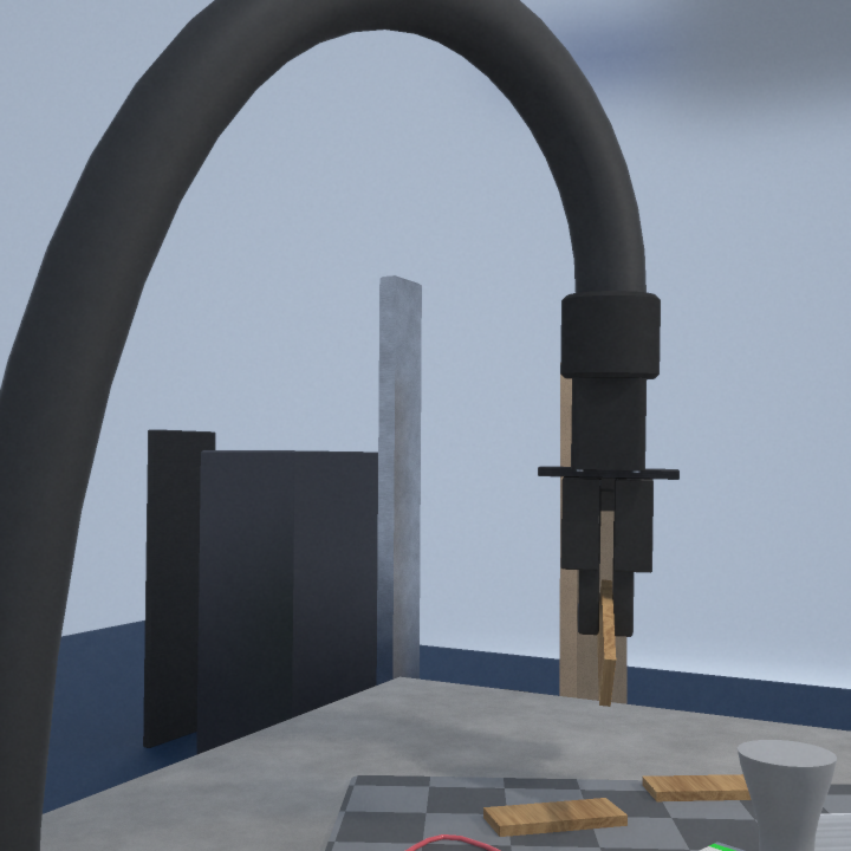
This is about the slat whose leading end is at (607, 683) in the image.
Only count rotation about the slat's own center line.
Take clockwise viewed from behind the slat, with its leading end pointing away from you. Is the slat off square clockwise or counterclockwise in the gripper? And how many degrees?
5° counterclockwise
